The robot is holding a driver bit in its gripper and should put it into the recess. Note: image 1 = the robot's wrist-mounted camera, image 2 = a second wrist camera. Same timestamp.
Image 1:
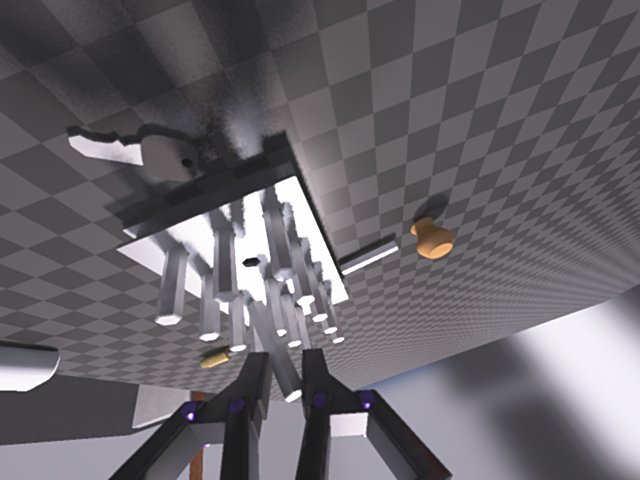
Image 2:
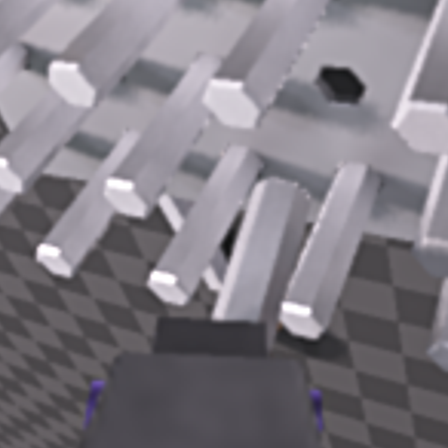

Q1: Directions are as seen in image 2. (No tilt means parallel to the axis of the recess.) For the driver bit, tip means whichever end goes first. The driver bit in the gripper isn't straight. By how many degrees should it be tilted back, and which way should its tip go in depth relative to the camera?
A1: 14°, tip away from the camera

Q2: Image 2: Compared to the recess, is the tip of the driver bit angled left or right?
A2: Left.

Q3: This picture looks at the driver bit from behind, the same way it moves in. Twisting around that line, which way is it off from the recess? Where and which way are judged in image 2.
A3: Clockwise.

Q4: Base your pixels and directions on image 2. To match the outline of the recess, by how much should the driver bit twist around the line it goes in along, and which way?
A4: Anticlockwise, 13°.
